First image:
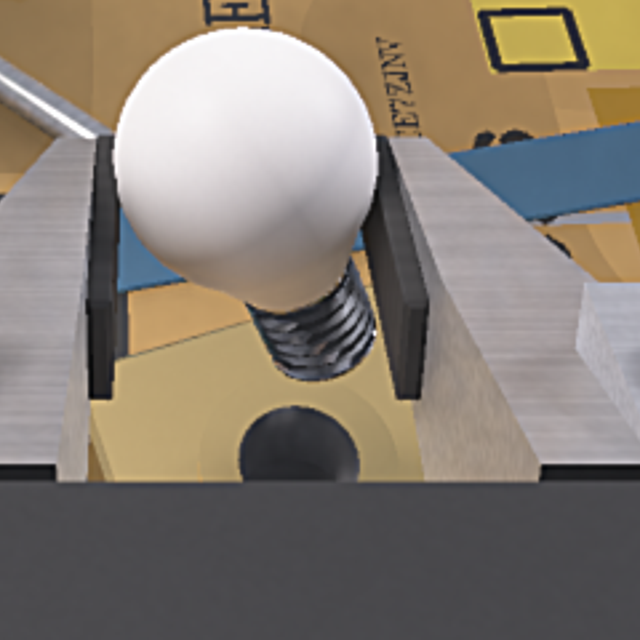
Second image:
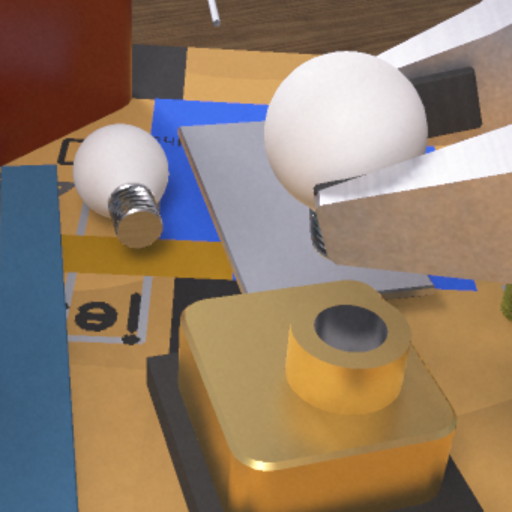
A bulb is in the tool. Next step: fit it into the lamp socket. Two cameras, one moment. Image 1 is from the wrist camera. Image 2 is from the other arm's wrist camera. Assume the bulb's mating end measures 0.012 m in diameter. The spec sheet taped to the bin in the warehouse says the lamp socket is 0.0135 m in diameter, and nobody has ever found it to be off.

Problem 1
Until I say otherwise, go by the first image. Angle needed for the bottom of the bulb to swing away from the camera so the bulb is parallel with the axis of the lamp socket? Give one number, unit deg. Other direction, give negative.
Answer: +3
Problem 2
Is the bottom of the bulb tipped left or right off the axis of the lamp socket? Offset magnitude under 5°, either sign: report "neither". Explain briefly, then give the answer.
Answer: Bottom at (323,337)
30 mm back along its center line: (233,135)
If it were straight, that would be at (348,150)
The difference has a component of 117.1 px left
At about 10.97 px/mm, that's 117.1 / 10.97 = 10.7 mm
Its back end leans asin(10.7 / 30) = 21° that way, so its bottom points right
=> Right
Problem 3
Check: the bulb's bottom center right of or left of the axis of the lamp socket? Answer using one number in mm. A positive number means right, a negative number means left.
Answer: +1.0
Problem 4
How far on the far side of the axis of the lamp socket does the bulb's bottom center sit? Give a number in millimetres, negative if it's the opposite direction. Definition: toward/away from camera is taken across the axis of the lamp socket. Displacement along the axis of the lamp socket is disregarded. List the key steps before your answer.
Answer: The first image: bottom at (323,337), lamp socket at (298,460)
The second image: bottom at (344,236), lamp socket at (350,327)
Let g be the gap along the axis, d the offset away from the first image's camera, and s the offset to the right in the first image
s ≈ 1.0 mm
In the first image it looks 12.4 mm out along the axis: 0.49 g + 0.87 d = 12.4
In the second image it looks 15.4 mm out along the axis: 0.78 g + 0.03 d + 0.63 s = 15.4
Solving: g = 18.8 mm, d = 3.7 mm
=> +3.7
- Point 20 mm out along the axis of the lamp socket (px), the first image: (311,360)
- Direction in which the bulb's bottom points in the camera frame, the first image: [0.34, 0.76, 0.55]
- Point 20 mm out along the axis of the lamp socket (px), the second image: (365,237)
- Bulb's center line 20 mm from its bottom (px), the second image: (345,162)
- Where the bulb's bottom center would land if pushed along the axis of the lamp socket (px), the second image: (332,320)
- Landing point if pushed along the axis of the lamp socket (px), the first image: (311,432)
